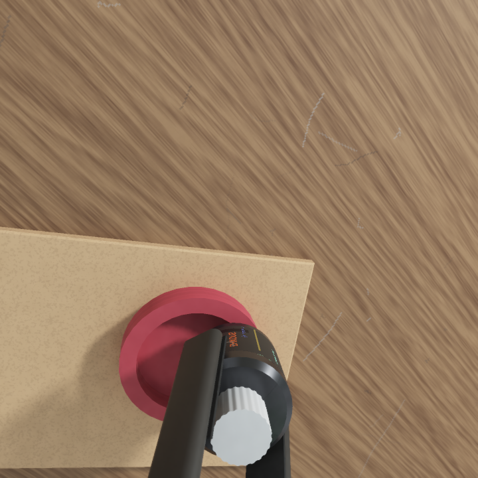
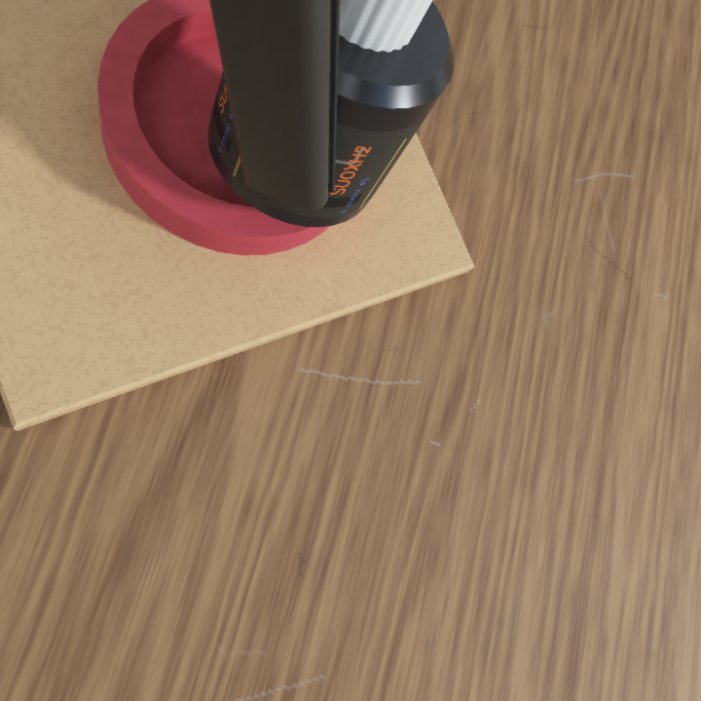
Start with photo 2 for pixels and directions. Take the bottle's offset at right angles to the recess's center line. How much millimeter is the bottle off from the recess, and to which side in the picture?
11 mm to the right

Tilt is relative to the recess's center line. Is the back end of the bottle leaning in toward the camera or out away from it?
away

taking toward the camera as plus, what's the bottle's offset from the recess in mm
+9 mm

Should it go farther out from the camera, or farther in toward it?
Farther out from the camera, 9 mm.
